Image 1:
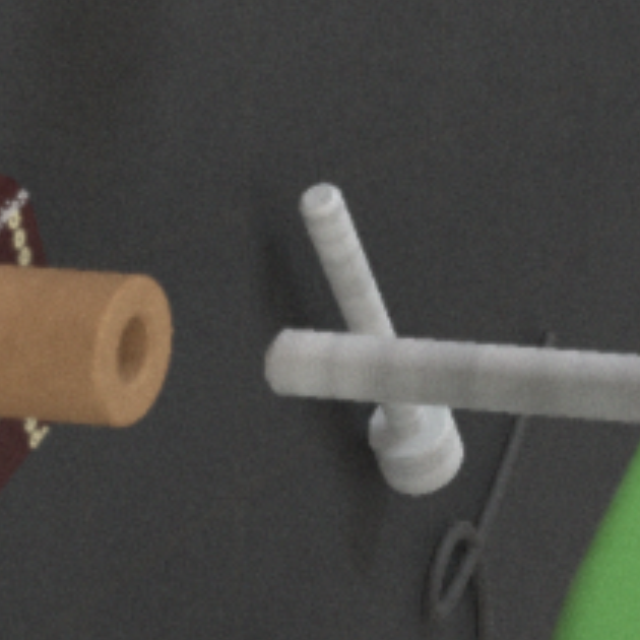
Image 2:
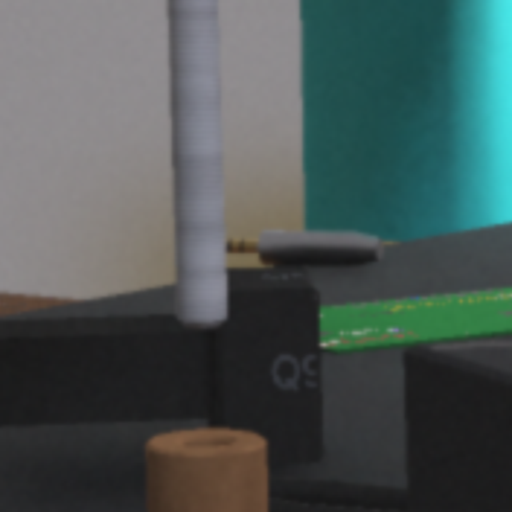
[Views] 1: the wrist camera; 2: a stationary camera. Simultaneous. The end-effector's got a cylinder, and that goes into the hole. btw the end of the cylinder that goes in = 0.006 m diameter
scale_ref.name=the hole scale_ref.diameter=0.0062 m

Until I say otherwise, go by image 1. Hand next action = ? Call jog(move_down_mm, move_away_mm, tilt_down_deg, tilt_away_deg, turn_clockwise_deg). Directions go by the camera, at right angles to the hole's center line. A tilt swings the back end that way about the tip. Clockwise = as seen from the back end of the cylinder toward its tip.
jog(0.0, -0.1, 0, 0, 0)
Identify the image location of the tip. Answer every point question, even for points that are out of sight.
(274, 360)
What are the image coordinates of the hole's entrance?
(136, 350)
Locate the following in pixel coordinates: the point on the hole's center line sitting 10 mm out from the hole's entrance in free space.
(238, 358)
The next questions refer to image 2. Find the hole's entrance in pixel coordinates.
(205, 440)
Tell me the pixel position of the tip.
(202, 325)
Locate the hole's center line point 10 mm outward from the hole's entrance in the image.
(203, 355)
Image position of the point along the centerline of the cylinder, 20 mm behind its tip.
(197, 155)
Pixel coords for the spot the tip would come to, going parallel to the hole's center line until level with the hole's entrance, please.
(205, 440)
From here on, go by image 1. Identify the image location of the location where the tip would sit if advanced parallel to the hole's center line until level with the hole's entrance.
(137, 350)
